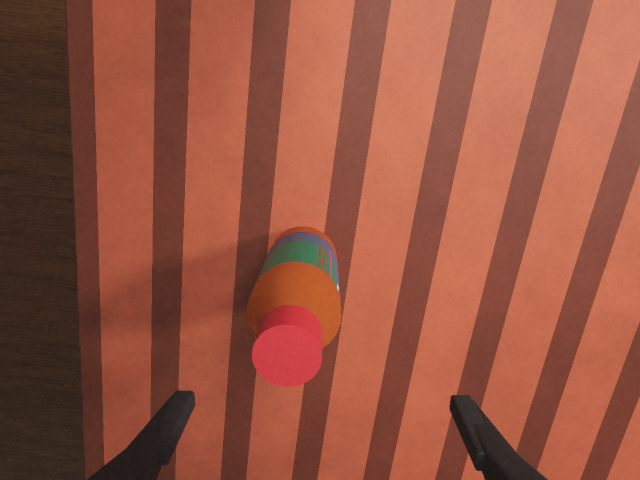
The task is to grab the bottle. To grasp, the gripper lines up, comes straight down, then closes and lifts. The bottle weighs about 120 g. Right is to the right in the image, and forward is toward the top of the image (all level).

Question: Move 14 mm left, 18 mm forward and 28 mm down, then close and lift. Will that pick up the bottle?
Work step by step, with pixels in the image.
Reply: Open fingertips: (180, 323) and (403, 327)
Their height above the table: 98 mm
Way in: clear.
The fingers overlap it by 23 mm from their tips.
Width at the pads: 30 mm
Once gripped, the pads press on it about 30° from head-on.
Weight: about 120 g
Center of mass: (298, 288), 1 mm horizontally from the middle of where it's gripped
The pads can hold that.
Answer: Yes.

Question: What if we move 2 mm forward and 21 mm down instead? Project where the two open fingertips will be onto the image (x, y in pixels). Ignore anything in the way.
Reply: (209, 363) and (435, 367)

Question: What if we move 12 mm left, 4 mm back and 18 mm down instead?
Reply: (182, 377) and (410, 381)
